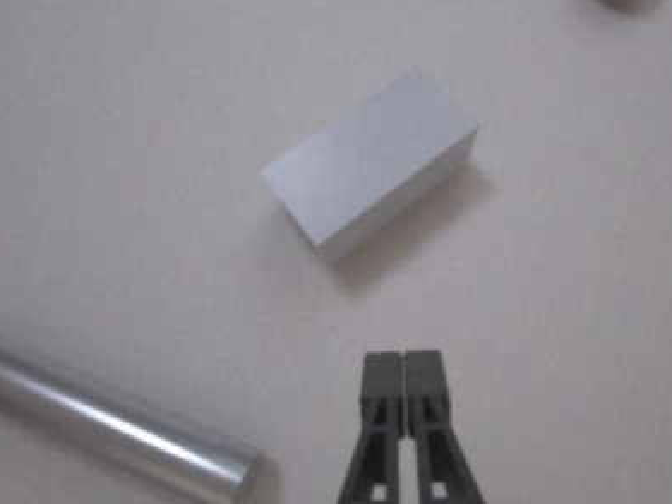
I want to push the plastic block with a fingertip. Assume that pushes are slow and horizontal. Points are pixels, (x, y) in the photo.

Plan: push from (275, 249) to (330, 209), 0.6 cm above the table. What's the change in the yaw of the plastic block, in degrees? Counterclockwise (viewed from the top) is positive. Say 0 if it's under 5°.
0
